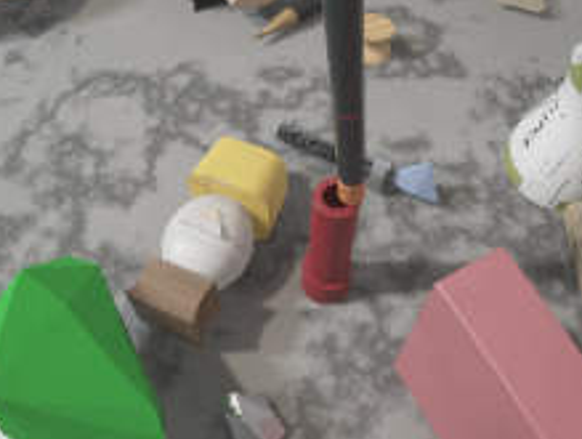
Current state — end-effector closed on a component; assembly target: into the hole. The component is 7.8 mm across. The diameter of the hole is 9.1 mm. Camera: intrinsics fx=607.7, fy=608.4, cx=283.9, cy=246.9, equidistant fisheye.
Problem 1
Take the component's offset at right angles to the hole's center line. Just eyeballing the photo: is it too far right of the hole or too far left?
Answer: It's too far right.

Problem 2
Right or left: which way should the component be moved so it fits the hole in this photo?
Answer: left

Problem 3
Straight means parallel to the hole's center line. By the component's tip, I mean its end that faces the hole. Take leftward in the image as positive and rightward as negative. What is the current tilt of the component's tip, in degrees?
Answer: -6°

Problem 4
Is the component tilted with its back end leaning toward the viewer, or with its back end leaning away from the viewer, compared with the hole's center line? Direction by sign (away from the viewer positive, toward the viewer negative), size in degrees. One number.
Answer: -7

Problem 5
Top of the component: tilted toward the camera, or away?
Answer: Toward
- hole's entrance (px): (337, 196)
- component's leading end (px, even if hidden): (352, 194)
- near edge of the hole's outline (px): (335, 209)
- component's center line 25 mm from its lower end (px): (350, 148)
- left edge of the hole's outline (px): (321, 194)
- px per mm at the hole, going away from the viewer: 2.8
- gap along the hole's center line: 1 mm
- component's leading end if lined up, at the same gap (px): (337, 194)
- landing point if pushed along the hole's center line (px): (351, 196)
